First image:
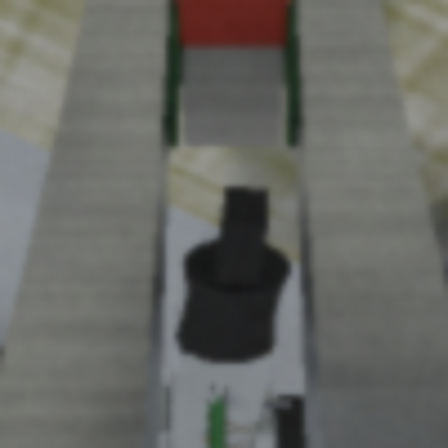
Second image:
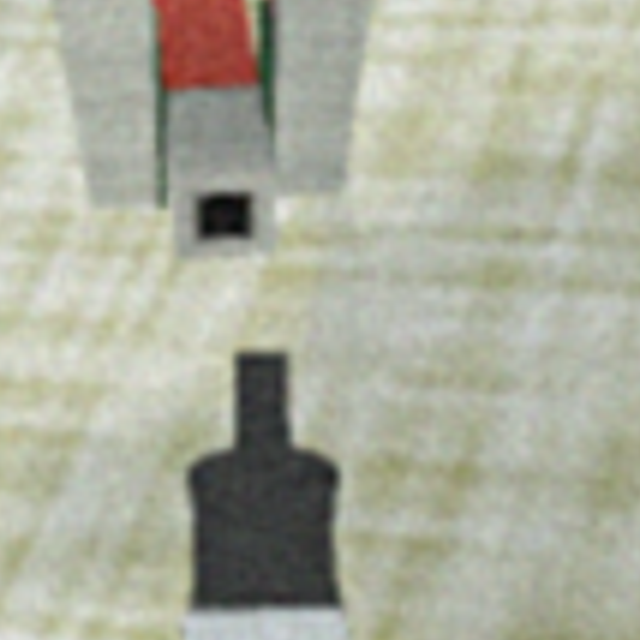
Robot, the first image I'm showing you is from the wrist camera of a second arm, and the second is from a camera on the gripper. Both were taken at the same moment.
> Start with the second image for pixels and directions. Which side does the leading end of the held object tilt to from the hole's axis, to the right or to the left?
right

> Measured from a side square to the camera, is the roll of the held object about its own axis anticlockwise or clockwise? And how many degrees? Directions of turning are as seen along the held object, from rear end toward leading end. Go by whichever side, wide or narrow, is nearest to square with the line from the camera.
Hard to tell from this view: somewhere between 16 degrees clockwise and 17 degrees anticlockwise. I'd look again from closer, or from another side.

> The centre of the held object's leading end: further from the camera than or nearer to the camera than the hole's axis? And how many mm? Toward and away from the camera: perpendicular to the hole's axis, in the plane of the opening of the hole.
further, 2 mm

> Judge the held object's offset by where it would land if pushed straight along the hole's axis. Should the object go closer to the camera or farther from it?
Closer

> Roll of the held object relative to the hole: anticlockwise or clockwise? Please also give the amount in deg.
Can't tell exactly from this view: probably between 23 degrees clockwise and 5 degrees anticlockwise. A closer look or another angle would help.
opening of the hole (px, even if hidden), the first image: (232, 109)
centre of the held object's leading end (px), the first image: (246, 204)
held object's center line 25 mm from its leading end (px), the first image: (227, 327)
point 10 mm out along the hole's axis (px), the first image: (232, 177)
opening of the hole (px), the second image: (224, 216)
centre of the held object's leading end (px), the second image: (261, 370)
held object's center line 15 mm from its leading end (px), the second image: (263, 507)
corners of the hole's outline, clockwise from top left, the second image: (193, 194), (254, 189), (255, 238), (195, 242)
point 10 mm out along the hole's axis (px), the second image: (234, 290)
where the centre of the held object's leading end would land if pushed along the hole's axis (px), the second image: (242, 237)
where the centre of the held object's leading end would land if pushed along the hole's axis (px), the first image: (248, 90)
